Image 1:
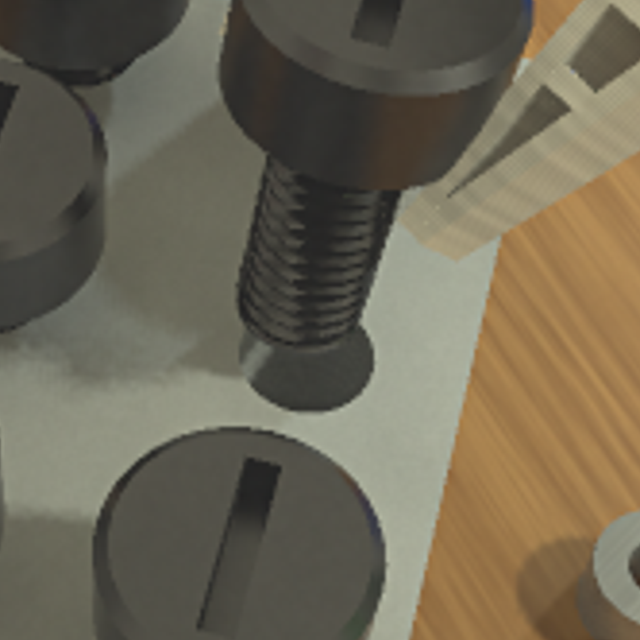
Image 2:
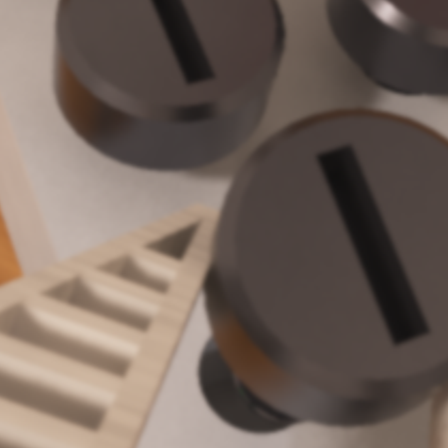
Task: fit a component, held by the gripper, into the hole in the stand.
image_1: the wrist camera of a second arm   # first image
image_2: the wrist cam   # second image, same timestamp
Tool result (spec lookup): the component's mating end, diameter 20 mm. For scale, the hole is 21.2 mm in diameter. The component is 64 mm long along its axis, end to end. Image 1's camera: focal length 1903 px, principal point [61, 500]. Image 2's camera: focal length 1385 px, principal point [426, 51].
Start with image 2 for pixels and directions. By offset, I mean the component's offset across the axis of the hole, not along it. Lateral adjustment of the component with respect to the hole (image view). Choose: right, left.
Left
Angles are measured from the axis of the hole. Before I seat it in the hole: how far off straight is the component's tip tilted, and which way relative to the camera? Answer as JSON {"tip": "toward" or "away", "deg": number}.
{"tip": "away", "deg": 7}
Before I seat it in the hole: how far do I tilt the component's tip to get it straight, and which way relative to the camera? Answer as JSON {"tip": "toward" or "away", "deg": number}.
{"tip": "toward", "deg": 7}
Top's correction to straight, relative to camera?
7° away from the camera.
